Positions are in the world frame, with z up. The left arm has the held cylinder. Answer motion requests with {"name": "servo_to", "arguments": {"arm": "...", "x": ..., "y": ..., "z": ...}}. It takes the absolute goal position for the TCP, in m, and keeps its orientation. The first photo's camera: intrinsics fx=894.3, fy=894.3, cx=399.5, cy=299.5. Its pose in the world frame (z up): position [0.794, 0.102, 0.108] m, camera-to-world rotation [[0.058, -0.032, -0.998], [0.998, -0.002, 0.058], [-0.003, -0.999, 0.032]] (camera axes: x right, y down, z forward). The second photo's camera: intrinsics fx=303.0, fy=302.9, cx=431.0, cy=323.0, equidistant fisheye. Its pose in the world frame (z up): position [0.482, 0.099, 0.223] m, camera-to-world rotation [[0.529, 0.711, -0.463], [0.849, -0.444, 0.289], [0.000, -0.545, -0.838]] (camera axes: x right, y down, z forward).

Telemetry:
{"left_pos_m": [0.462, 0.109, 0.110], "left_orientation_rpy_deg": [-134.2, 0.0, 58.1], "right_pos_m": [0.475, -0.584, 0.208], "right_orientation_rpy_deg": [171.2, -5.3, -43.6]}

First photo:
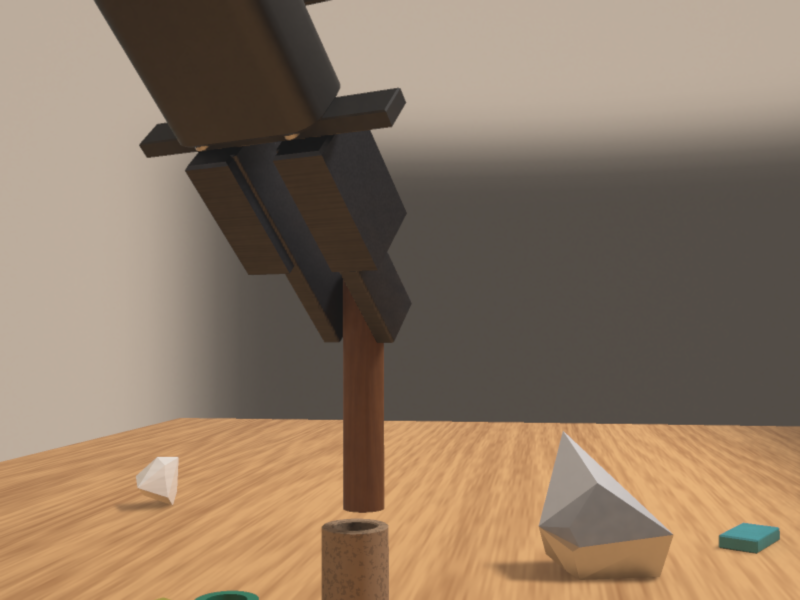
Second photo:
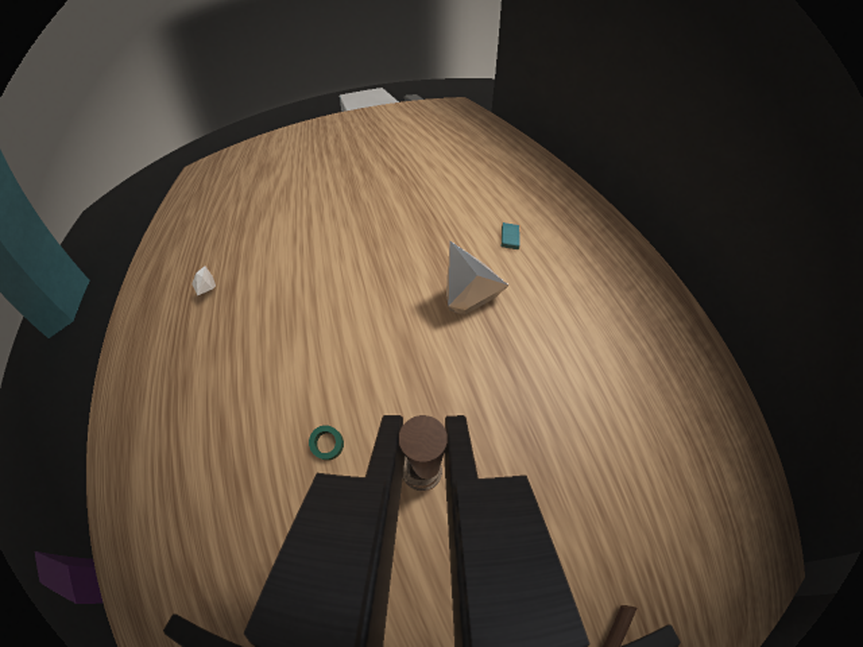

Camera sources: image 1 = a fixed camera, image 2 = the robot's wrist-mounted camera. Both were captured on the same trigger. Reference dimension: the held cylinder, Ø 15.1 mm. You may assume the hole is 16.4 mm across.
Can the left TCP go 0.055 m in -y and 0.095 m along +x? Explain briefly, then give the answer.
Now at [0.462, 0.109, 0.110]
Move by [0.095, -0.055, 0.000]
x: 0.462 + 0.095 = 0.557
y: 0.109 - 0.055 = 0.054
z: 0.110 + 0.000 = 0.110
Final answer: {"name": "servo_to", "arguments": {"arm": "left", "x": 0.557, "y": 0.054, "z": 0.110}}
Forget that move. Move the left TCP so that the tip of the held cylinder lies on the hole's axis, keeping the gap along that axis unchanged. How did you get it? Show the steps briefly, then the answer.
Now at [0.462, 0.109, 0.110]
Move by [-0.003, -0.003, 0.000]
x: 0.462 - 0.003 = 0.459
y: 0.109 - 0.003 = 0.106
z: 0.110 + 0.000 = 0.110
Final answer: {"name": "servo_to", "arguments": {"arm": "left", "x": 0.459, "y": 0.106, "z": 0.110}}
